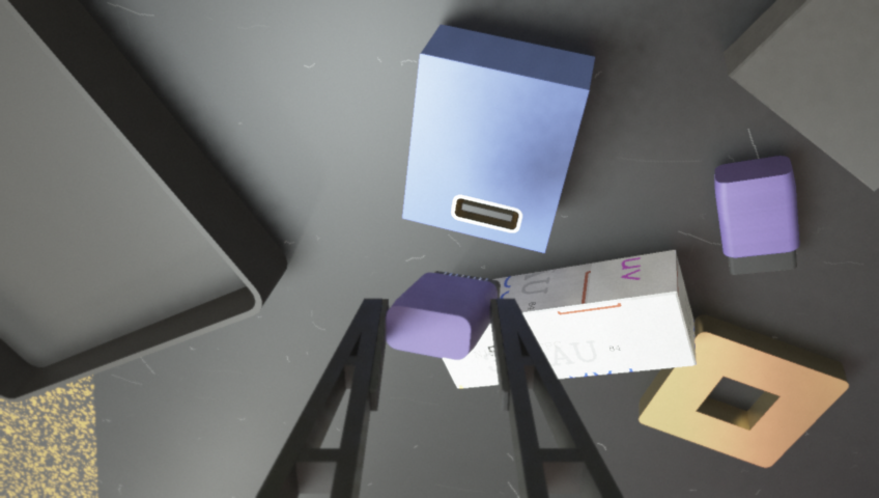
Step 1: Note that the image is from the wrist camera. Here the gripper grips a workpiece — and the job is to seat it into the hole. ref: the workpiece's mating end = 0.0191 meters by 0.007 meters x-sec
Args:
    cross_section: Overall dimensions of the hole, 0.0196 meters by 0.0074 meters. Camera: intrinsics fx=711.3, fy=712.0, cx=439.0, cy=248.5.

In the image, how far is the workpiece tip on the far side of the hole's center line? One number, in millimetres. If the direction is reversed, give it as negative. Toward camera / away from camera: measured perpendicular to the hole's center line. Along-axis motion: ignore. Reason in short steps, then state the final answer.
Leading end at [465, 287], hole at [486, 214]
Gap along the axis ≈ 29.1 mm
Pushed straight in, it lands at [485, 227]
Its miss has a component of 12.5 px further from the camera
Scale that way ≈ 2.67 px/mm
Offset = 12.5 / 2.67 = 4.7 mm
Answer: 4.7
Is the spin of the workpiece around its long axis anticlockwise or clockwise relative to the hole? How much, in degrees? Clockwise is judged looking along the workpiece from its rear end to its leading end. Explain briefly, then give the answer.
Across its leading end, its midline runs from [432, 281] to [500, 292]
Matched to the hole, that would run from [433, 276] to [499, 297]
So it's rolled about 9° anticlockwise
Answer: anticlockwise, 9 deg
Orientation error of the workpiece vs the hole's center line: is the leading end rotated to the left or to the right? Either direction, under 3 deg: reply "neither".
right
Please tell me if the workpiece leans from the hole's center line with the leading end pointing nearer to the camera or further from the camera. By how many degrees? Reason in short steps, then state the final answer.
Leading end at [465, 287]
30 mm back along its center line: [433, 325]
If it were straight, that would be at [439, 365]
The difference has a component of 29.5 px nearer to the camera
At about 2.9 px/mm, that's 29.5 / 2.9 = 10.2 mm
Its rear end leans asin(10.2 / 30) = 20° that way, so its leading end points further from the camera
Answer: further, 20 deg
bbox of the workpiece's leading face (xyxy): [432, 271, 500, 303]
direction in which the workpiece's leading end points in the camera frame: [0.29, -0.25, 0.92]
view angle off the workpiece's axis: 23 deg
